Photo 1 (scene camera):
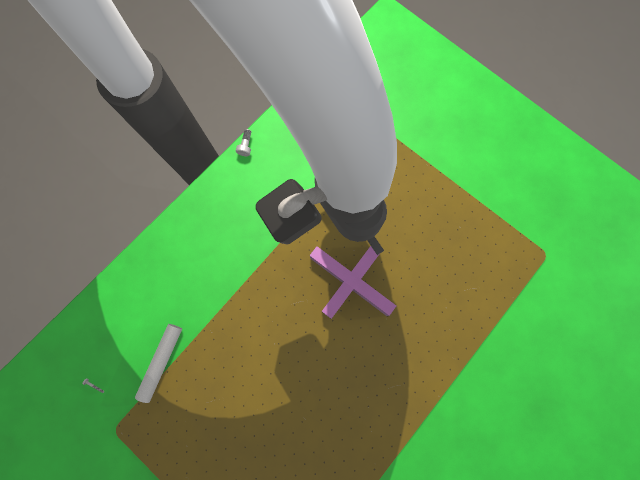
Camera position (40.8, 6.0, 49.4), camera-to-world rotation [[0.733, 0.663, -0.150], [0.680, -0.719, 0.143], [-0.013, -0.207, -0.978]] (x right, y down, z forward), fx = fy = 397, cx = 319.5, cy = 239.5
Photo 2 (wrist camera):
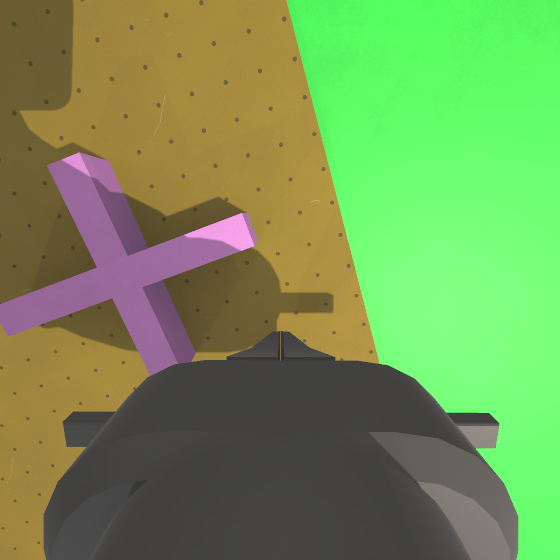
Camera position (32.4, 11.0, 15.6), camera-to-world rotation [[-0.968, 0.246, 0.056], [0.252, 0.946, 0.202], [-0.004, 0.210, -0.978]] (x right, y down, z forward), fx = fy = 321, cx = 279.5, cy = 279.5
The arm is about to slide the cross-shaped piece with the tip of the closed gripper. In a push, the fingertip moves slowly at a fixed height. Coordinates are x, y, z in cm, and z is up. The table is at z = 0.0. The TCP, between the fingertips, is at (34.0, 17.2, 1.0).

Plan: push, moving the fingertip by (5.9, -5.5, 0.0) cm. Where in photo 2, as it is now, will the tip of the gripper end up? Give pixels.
(127, 268)

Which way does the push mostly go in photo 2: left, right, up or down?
left

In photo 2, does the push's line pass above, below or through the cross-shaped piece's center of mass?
Through it

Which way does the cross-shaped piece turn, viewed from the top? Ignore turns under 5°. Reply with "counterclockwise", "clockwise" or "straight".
straight
